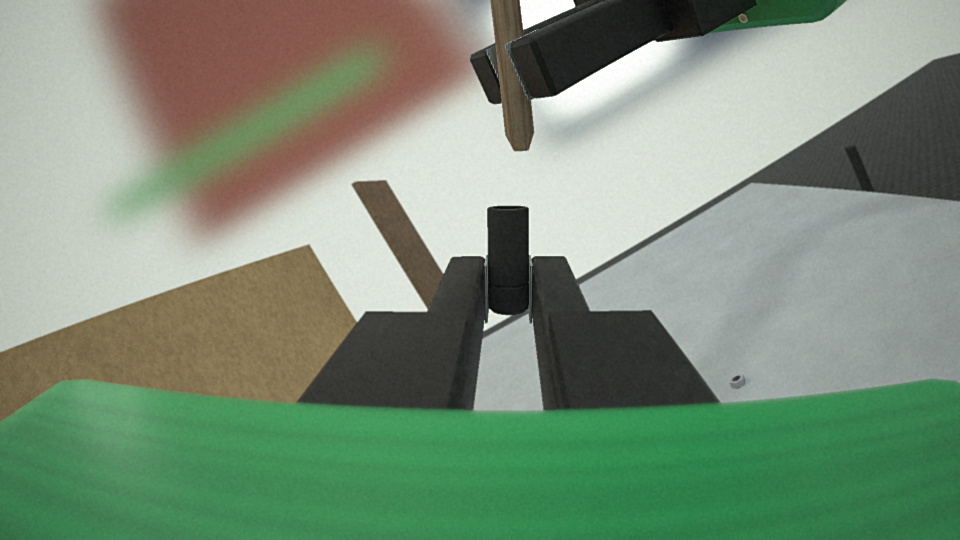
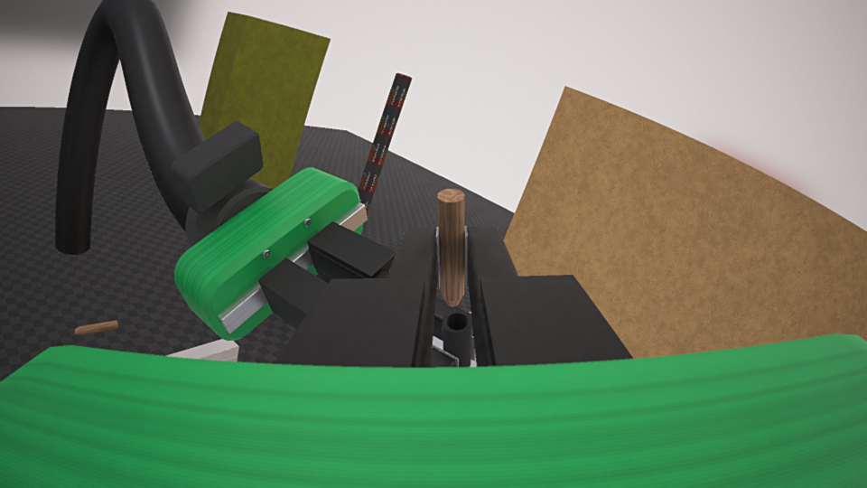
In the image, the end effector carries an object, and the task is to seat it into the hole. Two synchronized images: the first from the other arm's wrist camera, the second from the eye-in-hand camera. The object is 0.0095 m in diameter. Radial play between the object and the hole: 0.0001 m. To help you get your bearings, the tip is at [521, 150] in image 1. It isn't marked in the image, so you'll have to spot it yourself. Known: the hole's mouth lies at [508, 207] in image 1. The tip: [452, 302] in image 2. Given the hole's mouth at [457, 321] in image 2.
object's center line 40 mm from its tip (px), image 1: [508, 30]
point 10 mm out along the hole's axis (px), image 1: [507, 176]
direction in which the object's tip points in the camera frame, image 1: [0.11, 0.95, 0.28]
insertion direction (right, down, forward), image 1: [0.02, 0.97, 0.23]
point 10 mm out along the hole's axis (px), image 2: [457, 307]
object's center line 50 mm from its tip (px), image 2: [451, 198]
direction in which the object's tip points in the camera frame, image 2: [0.04, 0.80, 0.60]
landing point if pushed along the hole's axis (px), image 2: [453, 329]
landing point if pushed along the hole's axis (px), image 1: [521, 206]
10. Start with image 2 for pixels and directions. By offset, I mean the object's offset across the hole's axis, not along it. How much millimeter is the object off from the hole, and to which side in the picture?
1.8 mm to the left
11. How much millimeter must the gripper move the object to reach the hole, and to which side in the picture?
1.8 mm to the right
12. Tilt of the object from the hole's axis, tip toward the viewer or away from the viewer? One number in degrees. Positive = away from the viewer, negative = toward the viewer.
-6
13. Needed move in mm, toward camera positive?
-4.3 mm
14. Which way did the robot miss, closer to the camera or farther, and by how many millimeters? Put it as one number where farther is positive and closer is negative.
-4.3 mm
